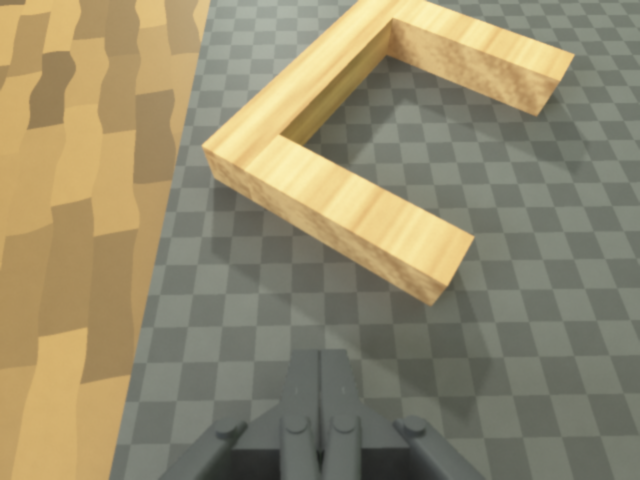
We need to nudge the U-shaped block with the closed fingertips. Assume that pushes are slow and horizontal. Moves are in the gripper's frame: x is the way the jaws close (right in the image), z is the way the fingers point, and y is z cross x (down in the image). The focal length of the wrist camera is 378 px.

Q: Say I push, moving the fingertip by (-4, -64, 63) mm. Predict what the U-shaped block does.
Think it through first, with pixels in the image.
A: The push goes from (319, 381) to (308, 156).
In the image, it goes mostly up.
The center of mass is at (373, 103).
The push's line passes left of the center of mass.
Pushing up, left of the center of mass, turns it clockwise.
Answer: It slides, and turns clockwise by about 10° (seen from above).
